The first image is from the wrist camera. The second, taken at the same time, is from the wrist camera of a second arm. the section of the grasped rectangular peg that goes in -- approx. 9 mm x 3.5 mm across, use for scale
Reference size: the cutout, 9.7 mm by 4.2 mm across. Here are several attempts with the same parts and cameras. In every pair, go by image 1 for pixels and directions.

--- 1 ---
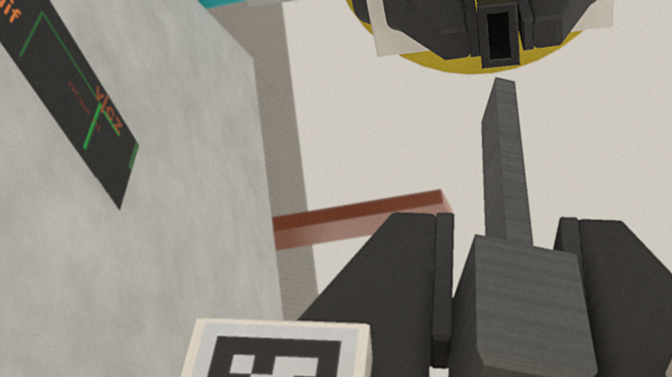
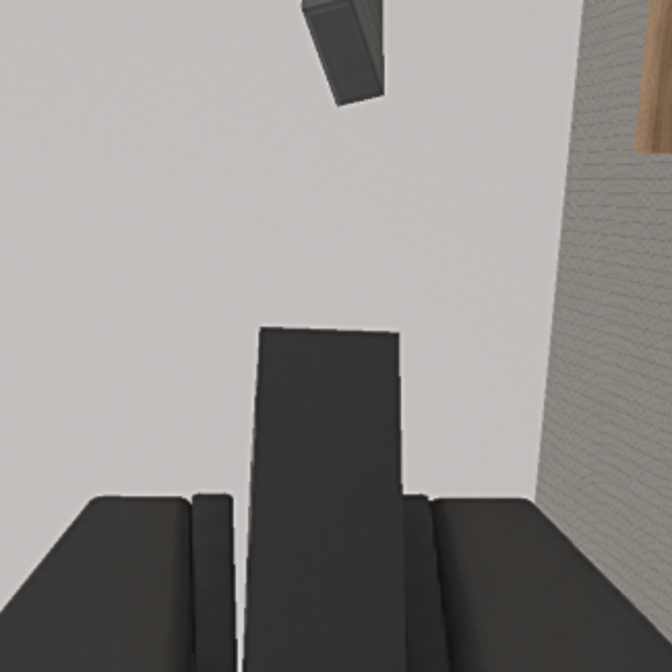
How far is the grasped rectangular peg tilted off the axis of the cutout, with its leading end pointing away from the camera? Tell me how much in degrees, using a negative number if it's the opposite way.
0
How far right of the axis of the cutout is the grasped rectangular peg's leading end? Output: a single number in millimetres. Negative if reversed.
-1.2
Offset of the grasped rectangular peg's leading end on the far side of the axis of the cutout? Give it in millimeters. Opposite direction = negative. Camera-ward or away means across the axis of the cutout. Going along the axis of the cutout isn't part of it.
-1.2
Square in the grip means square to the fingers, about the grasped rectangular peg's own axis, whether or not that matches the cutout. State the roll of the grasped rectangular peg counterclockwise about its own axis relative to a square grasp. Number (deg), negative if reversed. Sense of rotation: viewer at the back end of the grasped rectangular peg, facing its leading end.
-12
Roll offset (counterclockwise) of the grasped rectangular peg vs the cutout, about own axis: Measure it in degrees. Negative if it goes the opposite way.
-20
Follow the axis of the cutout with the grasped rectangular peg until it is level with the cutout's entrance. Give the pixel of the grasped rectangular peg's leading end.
(492, 31)

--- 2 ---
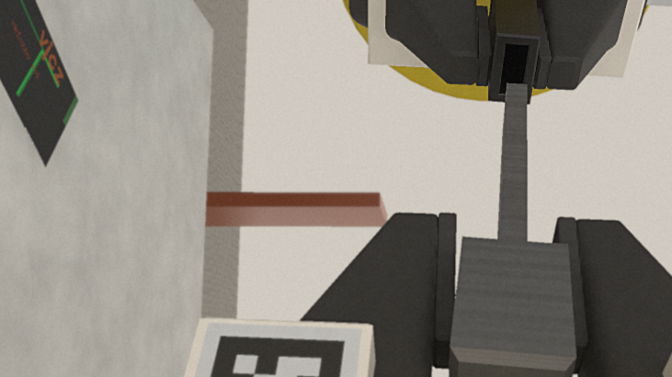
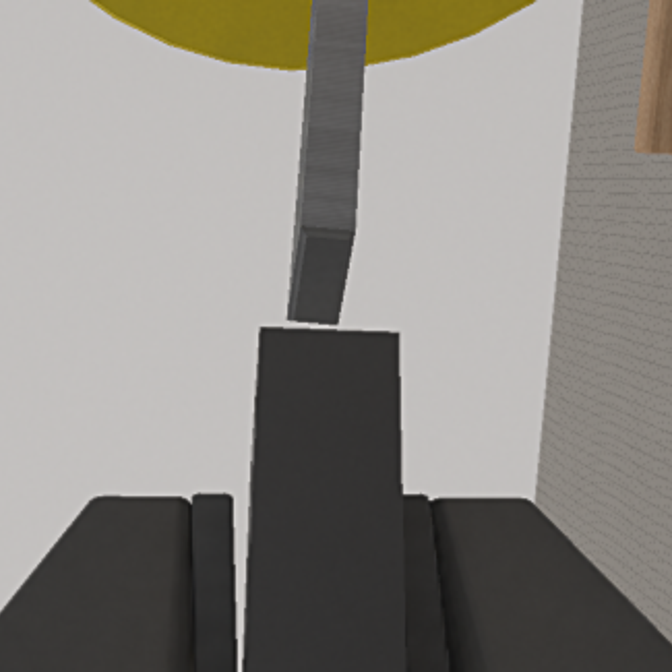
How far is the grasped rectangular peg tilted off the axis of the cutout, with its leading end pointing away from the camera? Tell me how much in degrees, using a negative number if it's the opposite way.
1
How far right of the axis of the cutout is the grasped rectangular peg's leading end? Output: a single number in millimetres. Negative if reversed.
-0.2
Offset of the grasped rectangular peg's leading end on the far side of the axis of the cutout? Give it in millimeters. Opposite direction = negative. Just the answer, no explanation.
1.6
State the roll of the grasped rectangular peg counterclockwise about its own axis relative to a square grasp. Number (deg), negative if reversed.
0
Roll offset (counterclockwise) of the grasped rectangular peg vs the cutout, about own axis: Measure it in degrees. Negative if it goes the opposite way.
2
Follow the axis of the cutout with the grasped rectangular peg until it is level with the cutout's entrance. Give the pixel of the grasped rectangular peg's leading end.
(513, 78)

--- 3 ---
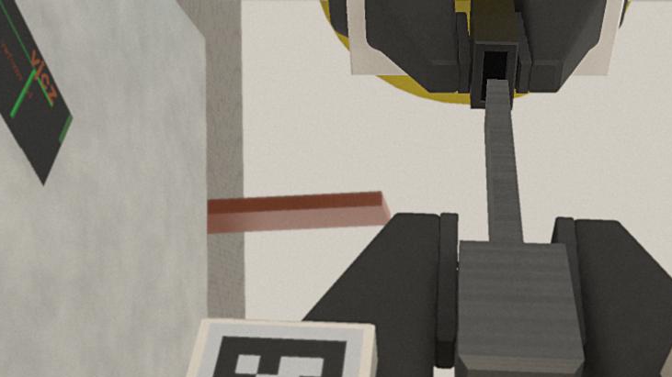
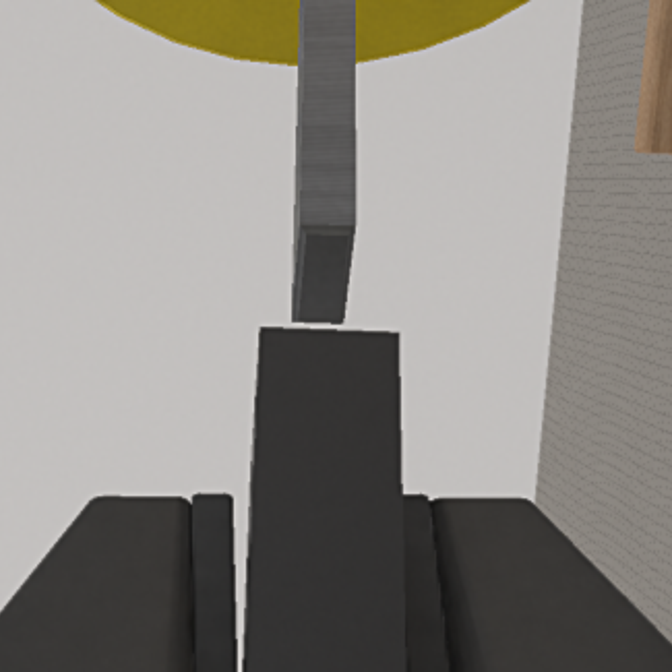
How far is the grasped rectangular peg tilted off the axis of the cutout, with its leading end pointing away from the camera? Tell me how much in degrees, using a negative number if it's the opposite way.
0
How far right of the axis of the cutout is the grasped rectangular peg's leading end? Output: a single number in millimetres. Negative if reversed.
0.0
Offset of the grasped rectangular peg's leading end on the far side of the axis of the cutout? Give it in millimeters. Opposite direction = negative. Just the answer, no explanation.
0.0
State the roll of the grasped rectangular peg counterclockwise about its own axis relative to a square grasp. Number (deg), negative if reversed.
0
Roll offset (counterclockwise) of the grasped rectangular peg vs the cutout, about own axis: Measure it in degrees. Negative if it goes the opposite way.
0
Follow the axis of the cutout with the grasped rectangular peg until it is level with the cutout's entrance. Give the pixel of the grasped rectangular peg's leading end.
(493, 77)
